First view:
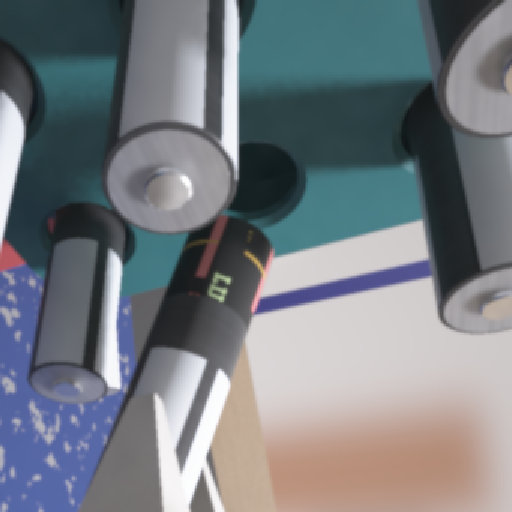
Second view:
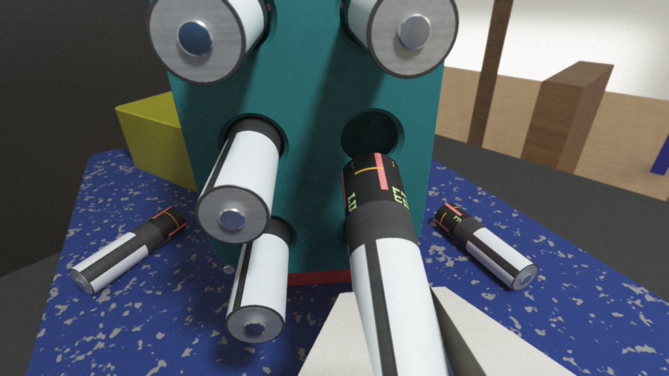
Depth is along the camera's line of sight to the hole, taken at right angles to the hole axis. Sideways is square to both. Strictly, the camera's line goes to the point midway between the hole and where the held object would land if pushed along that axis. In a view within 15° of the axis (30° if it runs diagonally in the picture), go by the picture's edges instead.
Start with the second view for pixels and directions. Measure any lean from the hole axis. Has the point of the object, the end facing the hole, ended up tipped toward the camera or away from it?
Toward the camera
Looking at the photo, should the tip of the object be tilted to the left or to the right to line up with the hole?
To the left.
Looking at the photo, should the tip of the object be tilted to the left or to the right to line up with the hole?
To the left.
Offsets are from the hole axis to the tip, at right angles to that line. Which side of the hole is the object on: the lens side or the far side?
the far side
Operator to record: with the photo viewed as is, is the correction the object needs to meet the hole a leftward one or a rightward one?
Rightward
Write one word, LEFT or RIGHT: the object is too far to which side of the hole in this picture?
LEFT
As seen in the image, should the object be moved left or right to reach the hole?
Right
